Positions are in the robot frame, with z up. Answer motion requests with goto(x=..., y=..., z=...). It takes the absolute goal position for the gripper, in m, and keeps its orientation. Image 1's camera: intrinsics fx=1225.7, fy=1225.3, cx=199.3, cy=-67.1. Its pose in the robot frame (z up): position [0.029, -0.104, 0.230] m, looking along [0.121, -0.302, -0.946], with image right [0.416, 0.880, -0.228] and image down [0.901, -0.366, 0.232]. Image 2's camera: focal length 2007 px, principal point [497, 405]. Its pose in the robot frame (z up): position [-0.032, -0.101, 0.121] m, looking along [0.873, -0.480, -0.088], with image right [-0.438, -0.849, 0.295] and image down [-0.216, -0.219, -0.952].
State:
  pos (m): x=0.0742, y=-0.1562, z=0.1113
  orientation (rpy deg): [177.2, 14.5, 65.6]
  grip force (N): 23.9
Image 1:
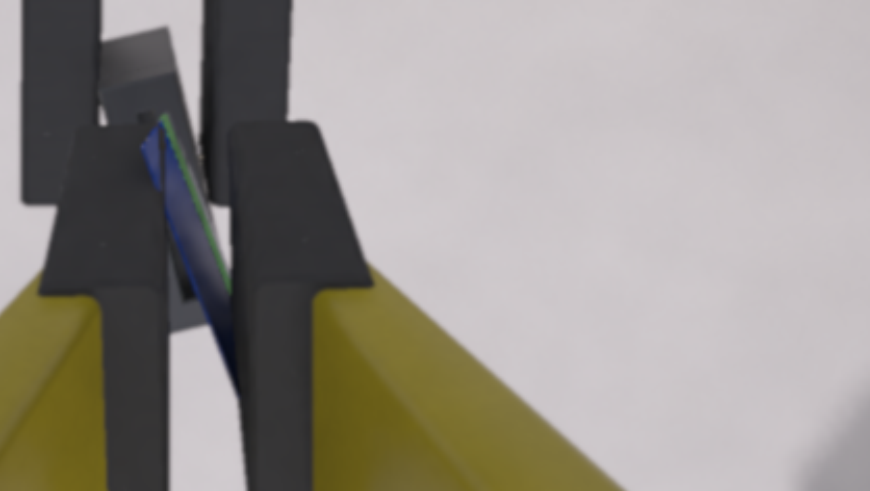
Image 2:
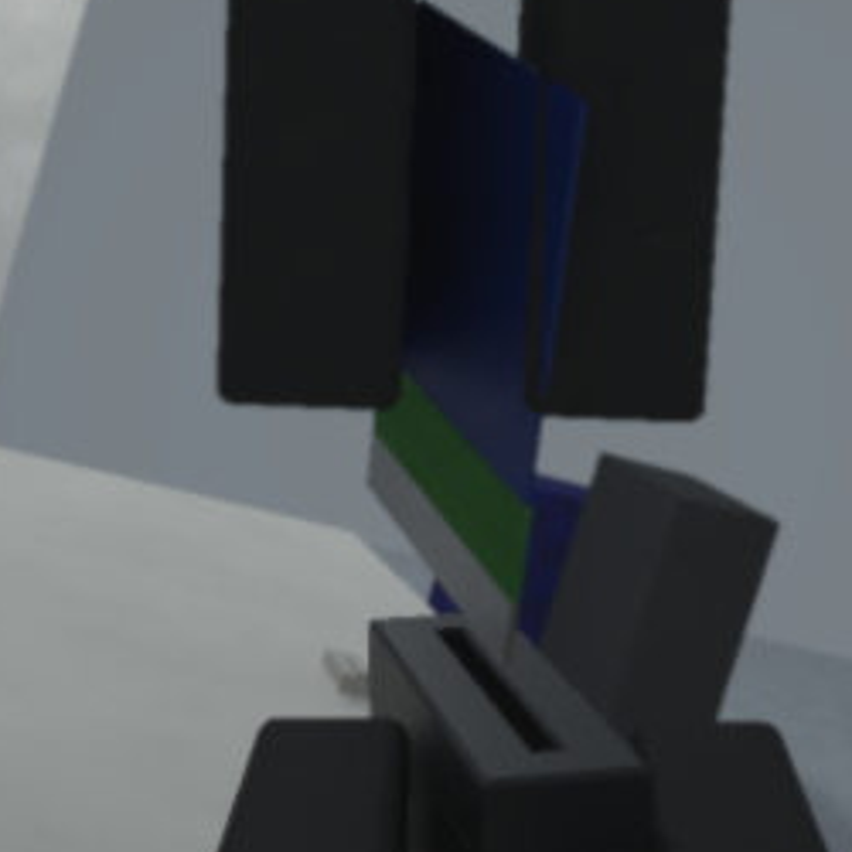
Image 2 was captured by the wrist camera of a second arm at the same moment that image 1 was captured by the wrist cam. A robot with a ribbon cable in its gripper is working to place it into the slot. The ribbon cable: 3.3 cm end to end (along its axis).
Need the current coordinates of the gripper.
x=0.0742, y=-0.1562, z=0.1113

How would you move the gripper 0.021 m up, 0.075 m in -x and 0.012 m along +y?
goto(x=-0.0008, y=-0.1442, z=0.1323)

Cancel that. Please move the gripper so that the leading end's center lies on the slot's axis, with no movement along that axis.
goto(x=0.0757, y=-0.1610, z=0.1127)
